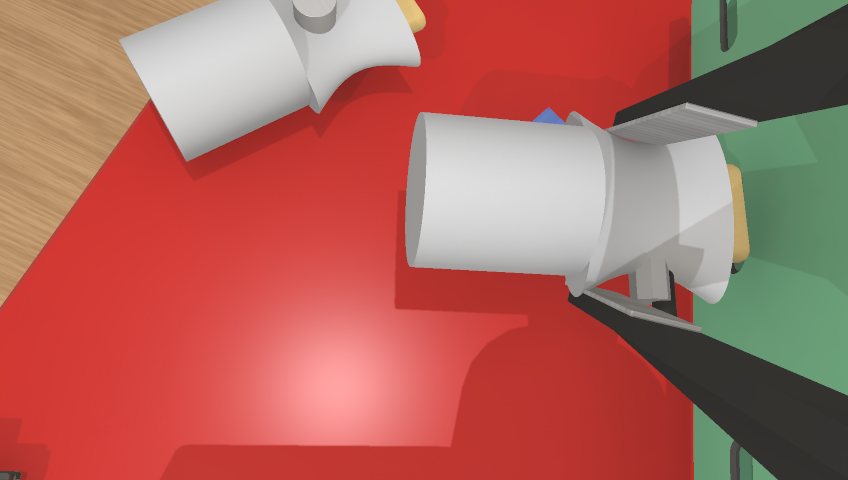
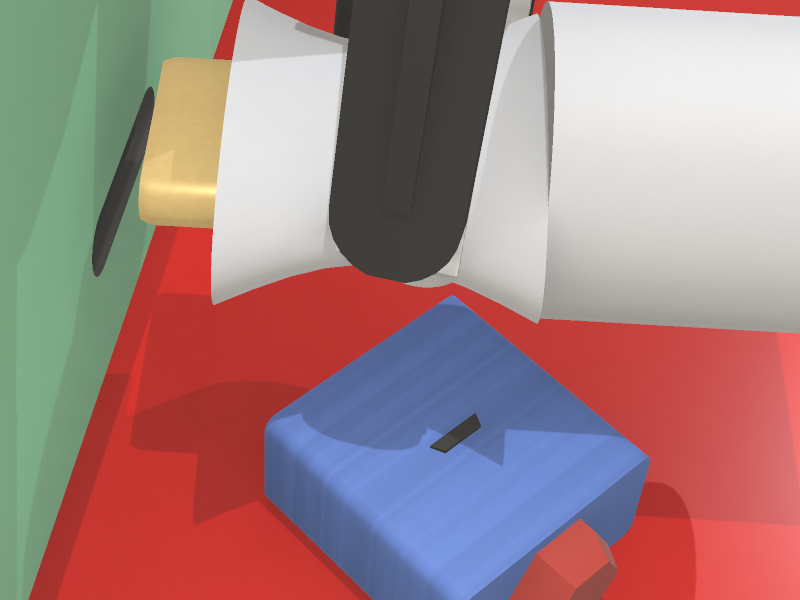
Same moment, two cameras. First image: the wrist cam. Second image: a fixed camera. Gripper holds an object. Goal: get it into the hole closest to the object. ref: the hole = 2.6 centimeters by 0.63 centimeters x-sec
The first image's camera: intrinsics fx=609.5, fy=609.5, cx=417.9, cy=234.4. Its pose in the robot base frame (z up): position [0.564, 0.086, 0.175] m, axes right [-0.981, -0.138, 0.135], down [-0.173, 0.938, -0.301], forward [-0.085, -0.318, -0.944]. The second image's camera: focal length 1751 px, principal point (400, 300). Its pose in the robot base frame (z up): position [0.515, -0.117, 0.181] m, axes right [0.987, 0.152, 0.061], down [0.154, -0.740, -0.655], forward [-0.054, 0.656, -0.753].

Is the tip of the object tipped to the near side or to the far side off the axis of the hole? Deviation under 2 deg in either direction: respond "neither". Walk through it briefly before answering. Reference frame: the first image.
If it were straight, the object would be seen about 58° from end-on
It's seen about 55° from end-on
Its tail end leans 58 - 55 = 3° to the near side, so its tip points to the far side
Answer: Far side

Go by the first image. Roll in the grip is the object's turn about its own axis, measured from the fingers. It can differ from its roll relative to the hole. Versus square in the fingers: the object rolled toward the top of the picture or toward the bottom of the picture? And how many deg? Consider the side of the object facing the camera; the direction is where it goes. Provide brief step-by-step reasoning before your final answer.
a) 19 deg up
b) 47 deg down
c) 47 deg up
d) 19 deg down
Across its tip, its midline runs from (732, 168) to (743, 259)
Square in the fingers, that would run from (743, 165) to (732, 260)
So it's rolled about 19° toward the top of the picture
Answer: a

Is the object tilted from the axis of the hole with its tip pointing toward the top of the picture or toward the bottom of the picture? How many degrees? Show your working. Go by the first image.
Tip at (737, 213)
50 mm back along its center line: (546, 199)
If it were straight, that would be at (546, 177)
The difference has a component of 21.7 px toward the bottom of the picture
At about 4.15 px/mm, that's 21.7 / 4.15 = 5.2 mm
Its tail end leans asin(5.2 / 50) = 6° that way, so its tip points toward the top of the picture
Answer: 6 deg up

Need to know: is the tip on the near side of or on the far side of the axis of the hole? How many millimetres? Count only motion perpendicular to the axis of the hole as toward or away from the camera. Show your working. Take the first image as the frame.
The first image: tip at (737, 213), hole at (734, 222)
The second image: tip at (153, 137), hole at (124, 178)
Let g be the gap along the axis, d the offset away from the first image's camera, and s the offset downward in the first image
s ≈ -2.5 mm
In the first image it looks -0.3 mm out along the axis: 0.85 g + 0.52 d = -0.3
In the second image it looks -5.1 mm across the axis (down is positive): 0.94 d - 0.35 s = -5.1
Solving: g = 3.5 mm, d = -6.4 mm
Answer: 6.4 mm to the near side

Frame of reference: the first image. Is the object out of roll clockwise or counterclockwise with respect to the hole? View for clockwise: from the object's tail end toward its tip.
Clockwise

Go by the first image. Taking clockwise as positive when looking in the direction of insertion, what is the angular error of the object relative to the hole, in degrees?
3°

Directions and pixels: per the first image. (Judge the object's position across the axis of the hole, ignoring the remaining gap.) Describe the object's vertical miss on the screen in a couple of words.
Too far up

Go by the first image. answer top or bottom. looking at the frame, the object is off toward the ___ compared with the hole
top

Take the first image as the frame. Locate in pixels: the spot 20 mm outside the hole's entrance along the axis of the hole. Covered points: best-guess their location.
(662, 208)

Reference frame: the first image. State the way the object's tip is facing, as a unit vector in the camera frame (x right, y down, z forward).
[0.99, 0.06, 0.13]

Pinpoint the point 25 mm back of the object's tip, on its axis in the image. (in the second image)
(375, 150)

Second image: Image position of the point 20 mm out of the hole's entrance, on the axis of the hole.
(295, 204)

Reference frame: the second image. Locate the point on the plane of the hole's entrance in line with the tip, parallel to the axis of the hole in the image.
(122, 132)

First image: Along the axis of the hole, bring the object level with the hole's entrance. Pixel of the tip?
(751, 215)
